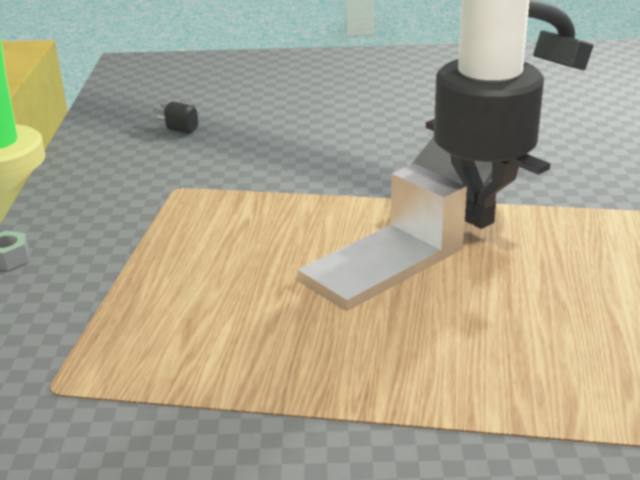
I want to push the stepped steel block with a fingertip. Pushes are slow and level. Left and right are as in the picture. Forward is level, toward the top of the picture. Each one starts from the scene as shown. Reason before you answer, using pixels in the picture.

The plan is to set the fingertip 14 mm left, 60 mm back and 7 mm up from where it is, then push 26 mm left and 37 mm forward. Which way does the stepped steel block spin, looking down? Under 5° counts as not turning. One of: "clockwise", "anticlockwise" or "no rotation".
Center of mass: [404, 232]
Path: [472, 252] to [434, 229]
Looking along the push, its line passes 23 mm right of the center of mass.
Pushing on the right turns it counterclockwise.
Answer: anticlockwise

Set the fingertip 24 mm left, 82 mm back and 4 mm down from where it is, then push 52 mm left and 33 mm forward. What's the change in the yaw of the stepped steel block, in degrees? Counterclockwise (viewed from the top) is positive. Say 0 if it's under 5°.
Center of mass: [404, 232]
Path: [463, 280] to [392, 259]
Looking along the push, its line passes 24 mm left of the center of mass.
Pushing on the left turns it clockwise.
Answer: -27

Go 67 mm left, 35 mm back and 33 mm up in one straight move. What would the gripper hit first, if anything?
Path of the gripper's tip: [479, 221] to [403, 209]
Height above the table: 12 mm to 45 mm
After 22 mm, a finger hits the stepped steel block at [460, 225].
Answer: The stepped steel block
